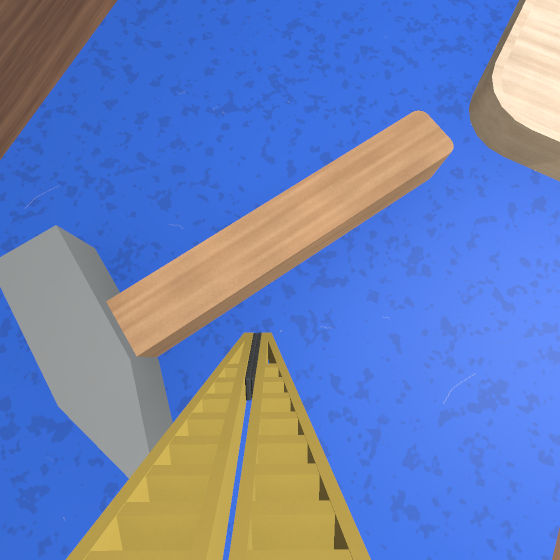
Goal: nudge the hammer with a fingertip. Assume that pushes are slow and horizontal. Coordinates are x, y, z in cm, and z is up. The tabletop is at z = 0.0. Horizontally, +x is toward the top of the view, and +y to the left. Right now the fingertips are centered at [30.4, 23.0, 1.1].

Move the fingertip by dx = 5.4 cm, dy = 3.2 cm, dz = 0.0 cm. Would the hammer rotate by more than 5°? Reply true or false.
true

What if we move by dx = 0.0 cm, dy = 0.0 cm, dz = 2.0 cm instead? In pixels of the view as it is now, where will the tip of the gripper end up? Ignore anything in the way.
[253, 338]

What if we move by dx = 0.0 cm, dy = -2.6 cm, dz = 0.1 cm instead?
[324, 341]
